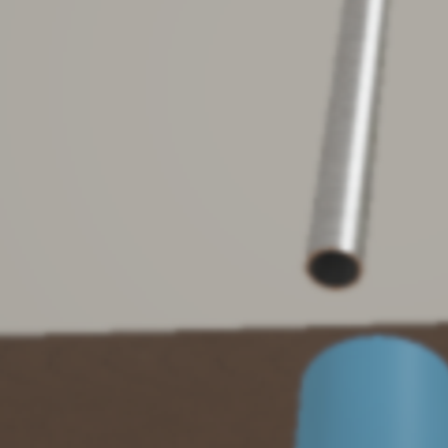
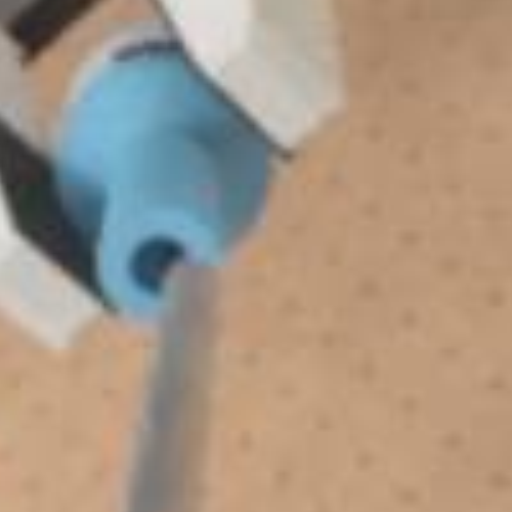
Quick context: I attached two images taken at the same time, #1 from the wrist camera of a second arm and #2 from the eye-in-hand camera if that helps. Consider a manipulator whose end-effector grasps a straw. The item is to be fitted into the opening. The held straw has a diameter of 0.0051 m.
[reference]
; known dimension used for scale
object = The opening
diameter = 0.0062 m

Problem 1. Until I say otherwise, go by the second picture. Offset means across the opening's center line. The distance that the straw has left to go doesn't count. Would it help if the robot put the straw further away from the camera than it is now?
Yes

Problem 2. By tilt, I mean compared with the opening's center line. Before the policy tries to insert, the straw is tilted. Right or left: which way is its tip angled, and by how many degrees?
Right, 3 degrees

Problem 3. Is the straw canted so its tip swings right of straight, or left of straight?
Right

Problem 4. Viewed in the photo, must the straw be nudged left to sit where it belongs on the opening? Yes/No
Yes

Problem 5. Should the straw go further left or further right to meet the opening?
left

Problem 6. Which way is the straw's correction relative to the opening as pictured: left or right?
Left
